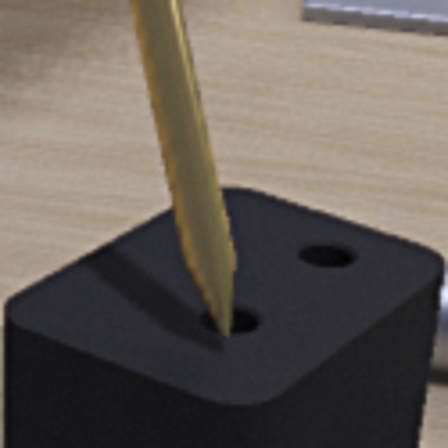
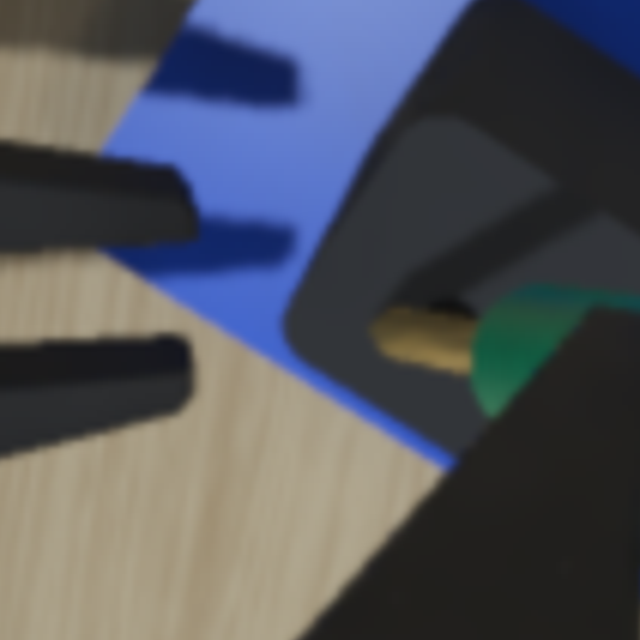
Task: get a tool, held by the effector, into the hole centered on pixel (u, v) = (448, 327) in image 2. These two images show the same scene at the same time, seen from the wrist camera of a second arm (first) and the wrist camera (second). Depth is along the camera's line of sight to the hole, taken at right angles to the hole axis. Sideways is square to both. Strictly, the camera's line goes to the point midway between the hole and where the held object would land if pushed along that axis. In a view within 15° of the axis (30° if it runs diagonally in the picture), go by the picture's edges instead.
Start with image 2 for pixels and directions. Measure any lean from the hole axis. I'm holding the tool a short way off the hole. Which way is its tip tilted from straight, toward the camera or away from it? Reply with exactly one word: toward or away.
away
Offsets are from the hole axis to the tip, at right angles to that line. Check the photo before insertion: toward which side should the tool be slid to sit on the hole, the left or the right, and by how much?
The right, 7.3 mm
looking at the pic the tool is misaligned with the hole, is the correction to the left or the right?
to the right
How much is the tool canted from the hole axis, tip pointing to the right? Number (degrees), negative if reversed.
-21.6
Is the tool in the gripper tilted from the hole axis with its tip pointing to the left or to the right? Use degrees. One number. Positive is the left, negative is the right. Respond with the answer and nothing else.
21.6
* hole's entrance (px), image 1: (229, 317)
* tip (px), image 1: (225, 336)
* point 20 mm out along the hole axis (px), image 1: (245, 126)
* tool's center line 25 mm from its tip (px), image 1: (170, 76)
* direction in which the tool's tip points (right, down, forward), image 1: [0.21, 0.98, 0.04]
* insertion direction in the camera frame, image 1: [-0.07, 0.85, 0.52]
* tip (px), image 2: (371, 327)
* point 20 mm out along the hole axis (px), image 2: (423, 406)
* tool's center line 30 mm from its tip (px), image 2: (490, 350)
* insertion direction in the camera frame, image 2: [0.01, -0.25, 0.97]
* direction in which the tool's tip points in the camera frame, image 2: [-0.48, 0.03, 0.87]
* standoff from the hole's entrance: 1.8 mm
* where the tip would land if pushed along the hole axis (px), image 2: (374, 320)
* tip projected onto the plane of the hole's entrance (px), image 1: (224, 353)
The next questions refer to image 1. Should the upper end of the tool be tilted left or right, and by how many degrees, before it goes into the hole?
Right, 17.0 degrees
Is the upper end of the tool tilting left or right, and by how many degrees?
Left, 17.0 degrees
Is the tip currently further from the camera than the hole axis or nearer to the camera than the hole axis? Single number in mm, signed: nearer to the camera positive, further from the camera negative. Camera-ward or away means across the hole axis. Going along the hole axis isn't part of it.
7.5
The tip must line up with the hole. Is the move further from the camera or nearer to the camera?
further
